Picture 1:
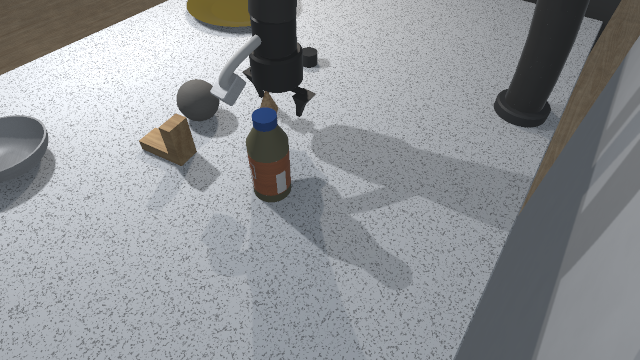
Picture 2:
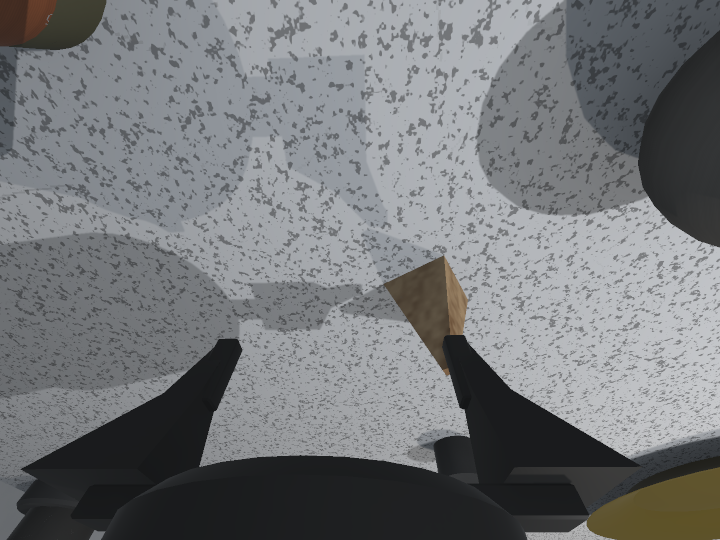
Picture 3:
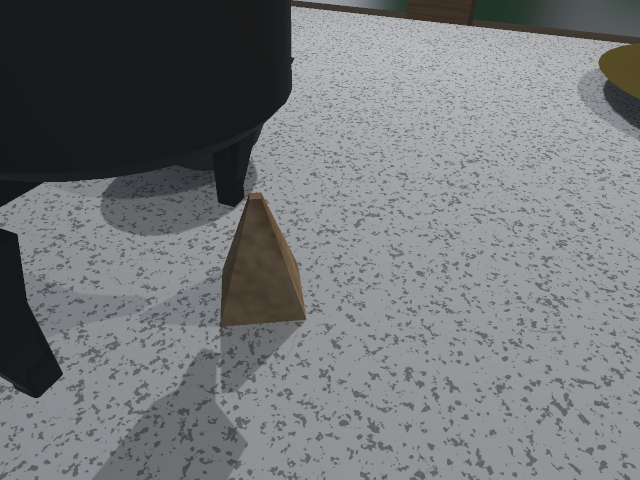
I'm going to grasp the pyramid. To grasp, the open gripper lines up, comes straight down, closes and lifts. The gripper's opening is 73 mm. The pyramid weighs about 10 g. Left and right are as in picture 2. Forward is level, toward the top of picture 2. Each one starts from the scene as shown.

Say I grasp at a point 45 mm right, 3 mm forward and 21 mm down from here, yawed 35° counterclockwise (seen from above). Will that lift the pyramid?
Yes.

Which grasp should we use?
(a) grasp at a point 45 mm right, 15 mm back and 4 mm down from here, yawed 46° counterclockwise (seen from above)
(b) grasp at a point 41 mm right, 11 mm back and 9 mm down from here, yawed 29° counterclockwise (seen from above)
(b)

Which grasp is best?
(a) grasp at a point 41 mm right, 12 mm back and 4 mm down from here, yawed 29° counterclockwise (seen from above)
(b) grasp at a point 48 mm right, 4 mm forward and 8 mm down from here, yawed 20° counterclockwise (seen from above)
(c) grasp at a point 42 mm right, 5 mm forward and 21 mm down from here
(a)

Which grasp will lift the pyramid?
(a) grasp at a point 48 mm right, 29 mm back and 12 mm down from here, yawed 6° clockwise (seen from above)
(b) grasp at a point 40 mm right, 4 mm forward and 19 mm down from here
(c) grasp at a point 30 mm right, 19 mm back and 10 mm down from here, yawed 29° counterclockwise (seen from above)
(c)

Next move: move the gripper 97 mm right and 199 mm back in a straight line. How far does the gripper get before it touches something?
About 3 mm

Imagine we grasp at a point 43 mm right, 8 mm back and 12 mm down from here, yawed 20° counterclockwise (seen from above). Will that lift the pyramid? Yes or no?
Yes
